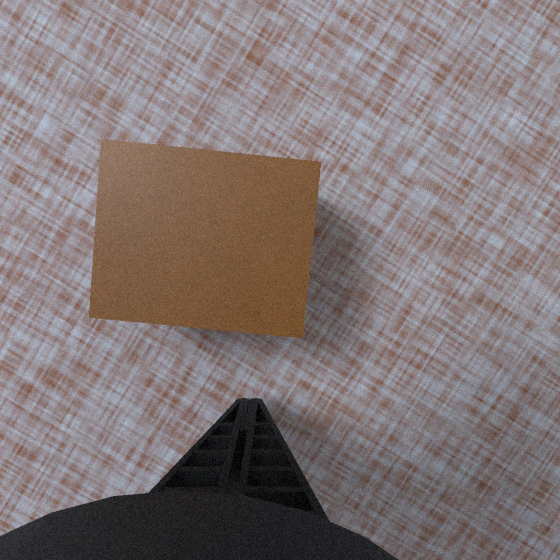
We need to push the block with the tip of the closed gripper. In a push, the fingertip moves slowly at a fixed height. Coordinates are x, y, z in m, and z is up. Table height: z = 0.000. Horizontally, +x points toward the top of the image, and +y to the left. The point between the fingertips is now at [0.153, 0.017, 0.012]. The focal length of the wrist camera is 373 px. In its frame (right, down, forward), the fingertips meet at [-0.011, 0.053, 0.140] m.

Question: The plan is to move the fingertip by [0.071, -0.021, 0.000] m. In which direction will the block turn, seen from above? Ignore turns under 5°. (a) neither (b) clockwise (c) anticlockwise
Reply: c

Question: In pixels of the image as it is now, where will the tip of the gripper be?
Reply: [307, 229]

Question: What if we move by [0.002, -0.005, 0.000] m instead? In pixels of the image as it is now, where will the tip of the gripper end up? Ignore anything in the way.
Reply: [262, 416]

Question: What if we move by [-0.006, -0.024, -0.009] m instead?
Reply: [312, 427]
